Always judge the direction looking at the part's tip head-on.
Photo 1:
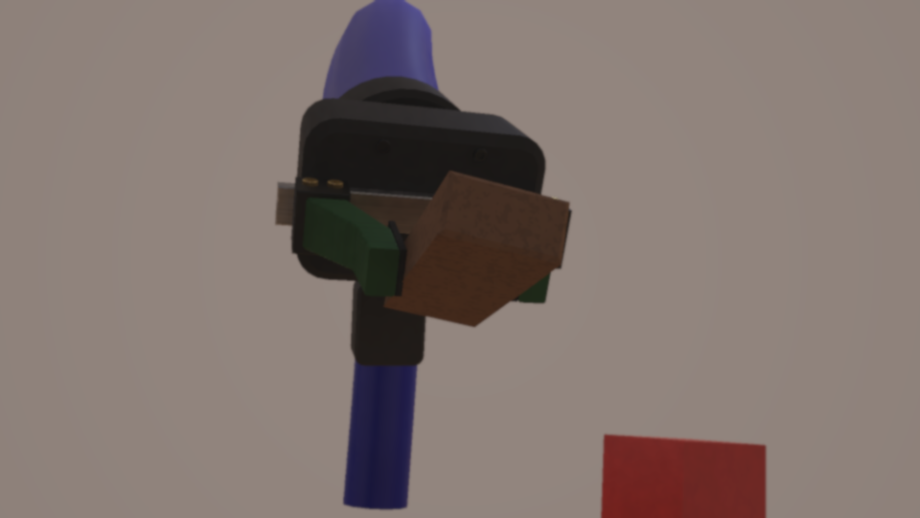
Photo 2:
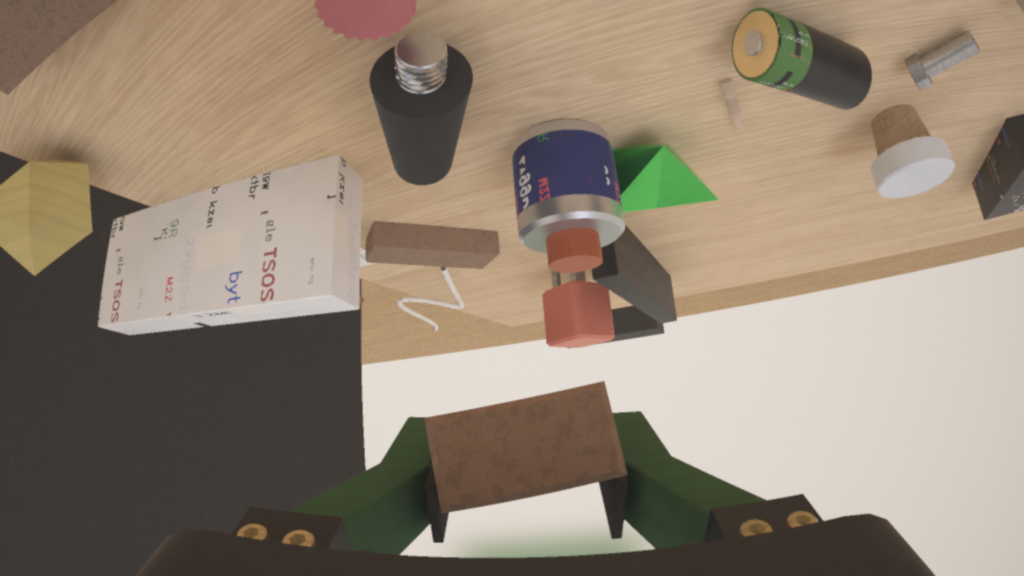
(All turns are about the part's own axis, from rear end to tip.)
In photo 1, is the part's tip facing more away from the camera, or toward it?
toward
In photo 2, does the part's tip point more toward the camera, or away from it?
away
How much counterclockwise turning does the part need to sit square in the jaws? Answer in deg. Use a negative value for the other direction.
11
